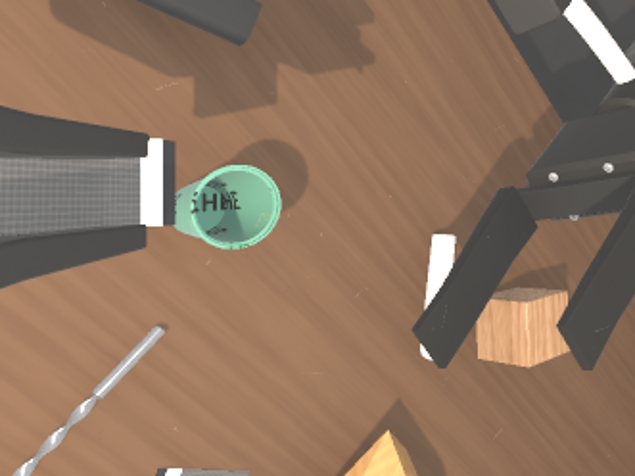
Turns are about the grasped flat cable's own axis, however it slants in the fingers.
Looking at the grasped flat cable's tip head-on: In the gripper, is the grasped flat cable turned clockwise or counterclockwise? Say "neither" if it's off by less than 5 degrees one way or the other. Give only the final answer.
neither
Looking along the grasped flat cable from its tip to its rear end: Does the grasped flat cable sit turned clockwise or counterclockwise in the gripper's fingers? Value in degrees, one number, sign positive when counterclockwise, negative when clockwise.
-3.2
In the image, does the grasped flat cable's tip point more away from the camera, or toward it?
Away
